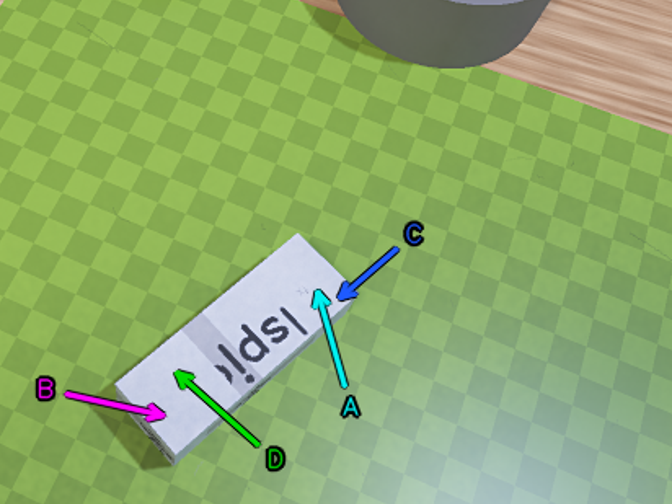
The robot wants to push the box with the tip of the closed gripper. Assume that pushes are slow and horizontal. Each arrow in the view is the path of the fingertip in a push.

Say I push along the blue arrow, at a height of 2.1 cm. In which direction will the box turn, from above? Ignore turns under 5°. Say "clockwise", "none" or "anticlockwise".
none
